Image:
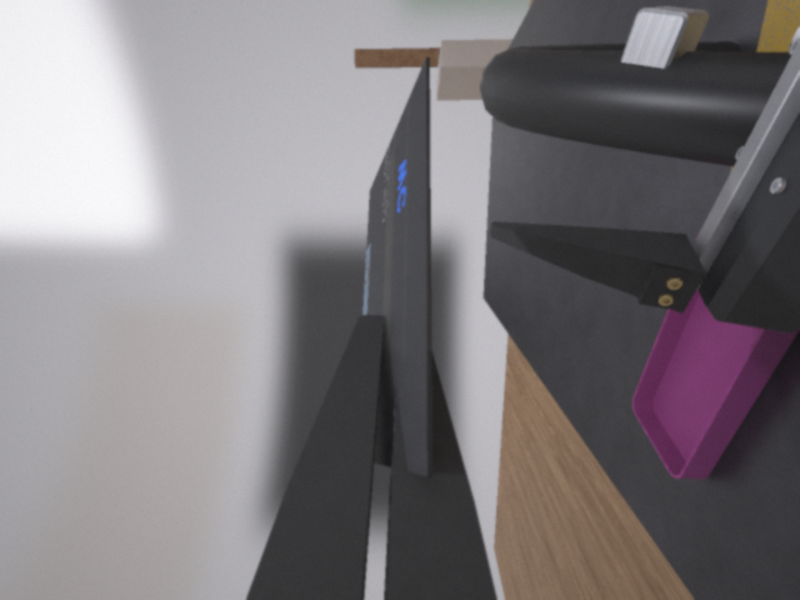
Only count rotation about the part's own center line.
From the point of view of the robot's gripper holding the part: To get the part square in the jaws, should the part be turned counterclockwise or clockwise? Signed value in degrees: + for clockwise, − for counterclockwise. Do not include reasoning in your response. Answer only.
-15

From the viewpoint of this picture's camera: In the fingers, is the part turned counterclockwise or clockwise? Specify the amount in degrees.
Clockwise, 15°

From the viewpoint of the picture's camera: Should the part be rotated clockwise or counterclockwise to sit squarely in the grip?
Counterclockwise
